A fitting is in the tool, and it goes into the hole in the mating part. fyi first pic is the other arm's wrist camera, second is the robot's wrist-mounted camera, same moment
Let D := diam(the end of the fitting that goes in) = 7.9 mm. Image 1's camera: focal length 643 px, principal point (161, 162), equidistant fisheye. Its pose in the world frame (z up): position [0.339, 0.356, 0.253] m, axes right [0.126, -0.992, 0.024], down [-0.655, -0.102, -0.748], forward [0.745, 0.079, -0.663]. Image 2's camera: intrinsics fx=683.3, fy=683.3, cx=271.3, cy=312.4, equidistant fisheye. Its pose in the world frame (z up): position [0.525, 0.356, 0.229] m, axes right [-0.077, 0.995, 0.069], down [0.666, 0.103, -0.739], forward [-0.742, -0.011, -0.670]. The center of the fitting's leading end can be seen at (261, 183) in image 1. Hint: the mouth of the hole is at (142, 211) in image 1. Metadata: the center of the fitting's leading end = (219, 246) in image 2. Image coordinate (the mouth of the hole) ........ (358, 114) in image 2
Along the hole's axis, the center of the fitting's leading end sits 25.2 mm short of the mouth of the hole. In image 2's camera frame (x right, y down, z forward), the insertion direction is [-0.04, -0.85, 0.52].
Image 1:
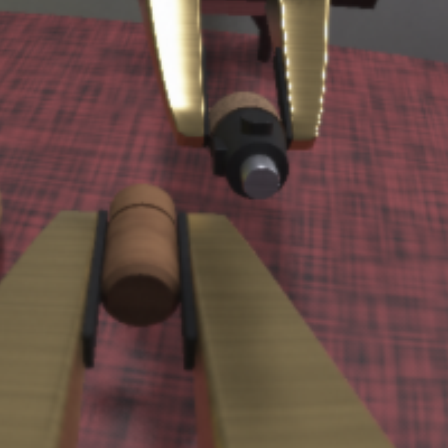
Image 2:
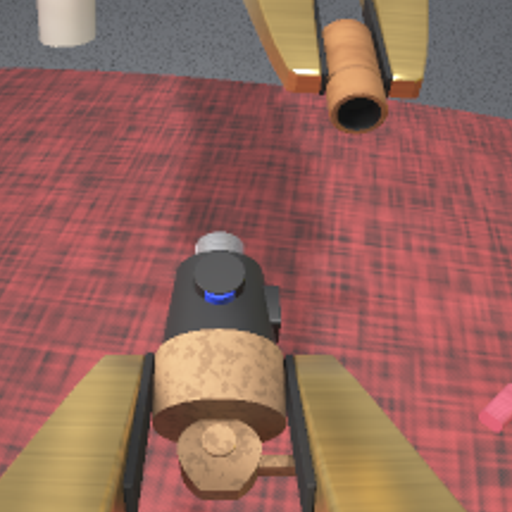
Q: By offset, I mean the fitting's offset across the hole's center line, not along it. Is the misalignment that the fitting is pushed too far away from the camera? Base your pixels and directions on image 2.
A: Yes
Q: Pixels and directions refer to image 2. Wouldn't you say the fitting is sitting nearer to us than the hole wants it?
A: No
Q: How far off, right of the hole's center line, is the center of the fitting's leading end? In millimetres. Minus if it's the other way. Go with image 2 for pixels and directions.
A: -25.4
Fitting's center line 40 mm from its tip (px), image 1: (238, 114)
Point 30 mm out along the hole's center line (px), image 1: (144, 140)
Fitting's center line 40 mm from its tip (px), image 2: (219, 486)
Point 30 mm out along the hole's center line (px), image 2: (381, 246)
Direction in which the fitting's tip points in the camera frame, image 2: [-0.04, -0.85, 0.52]
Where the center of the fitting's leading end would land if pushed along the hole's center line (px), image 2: (221, 138)
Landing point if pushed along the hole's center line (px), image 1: (283, 249)
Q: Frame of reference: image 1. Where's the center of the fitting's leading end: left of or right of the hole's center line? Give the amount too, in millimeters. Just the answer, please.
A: Right, 22.6 mm
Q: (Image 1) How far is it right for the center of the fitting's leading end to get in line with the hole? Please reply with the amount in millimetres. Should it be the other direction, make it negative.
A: -22.6
